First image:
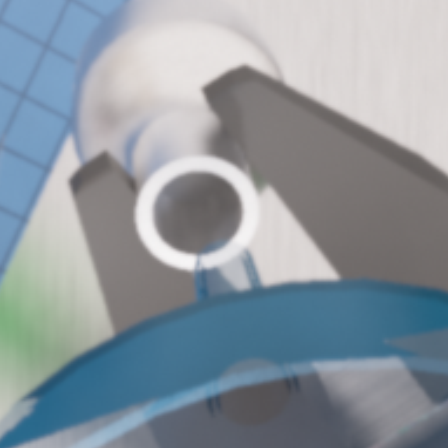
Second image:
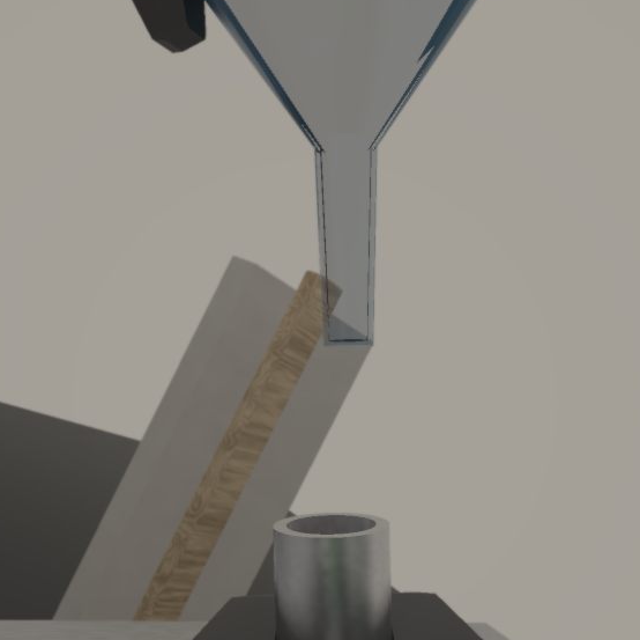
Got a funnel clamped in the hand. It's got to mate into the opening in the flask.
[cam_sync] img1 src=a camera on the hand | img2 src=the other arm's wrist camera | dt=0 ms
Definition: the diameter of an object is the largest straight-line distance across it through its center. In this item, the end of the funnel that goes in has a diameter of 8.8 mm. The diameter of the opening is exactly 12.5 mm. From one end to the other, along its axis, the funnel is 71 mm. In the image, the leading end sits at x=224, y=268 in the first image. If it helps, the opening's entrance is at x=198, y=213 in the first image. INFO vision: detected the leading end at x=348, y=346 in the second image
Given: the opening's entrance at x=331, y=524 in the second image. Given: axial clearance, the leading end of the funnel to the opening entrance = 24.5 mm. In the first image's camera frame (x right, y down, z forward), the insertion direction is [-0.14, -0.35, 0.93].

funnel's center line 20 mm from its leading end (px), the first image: x=243, y=353
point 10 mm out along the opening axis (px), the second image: x=329, y=451
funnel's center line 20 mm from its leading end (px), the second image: x=346, y=202
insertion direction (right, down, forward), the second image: [0.03, 1.00, 0.02]
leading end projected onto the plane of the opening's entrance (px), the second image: x=353, y=520
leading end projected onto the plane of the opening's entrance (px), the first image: x=209, y=189
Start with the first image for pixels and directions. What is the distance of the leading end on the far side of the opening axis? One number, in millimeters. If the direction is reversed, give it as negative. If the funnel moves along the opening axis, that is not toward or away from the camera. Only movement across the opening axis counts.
-3.1
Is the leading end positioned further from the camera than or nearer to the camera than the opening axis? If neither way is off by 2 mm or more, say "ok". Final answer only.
nearer
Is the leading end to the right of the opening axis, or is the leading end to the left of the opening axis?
right
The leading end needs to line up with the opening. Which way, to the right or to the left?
left
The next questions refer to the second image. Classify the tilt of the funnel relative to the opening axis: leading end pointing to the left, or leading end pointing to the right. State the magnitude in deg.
1° left
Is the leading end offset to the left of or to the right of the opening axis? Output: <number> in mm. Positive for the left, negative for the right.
-3.1
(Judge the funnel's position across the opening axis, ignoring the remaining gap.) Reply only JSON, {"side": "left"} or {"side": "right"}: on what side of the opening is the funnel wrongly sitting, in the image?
{"side": "right"}
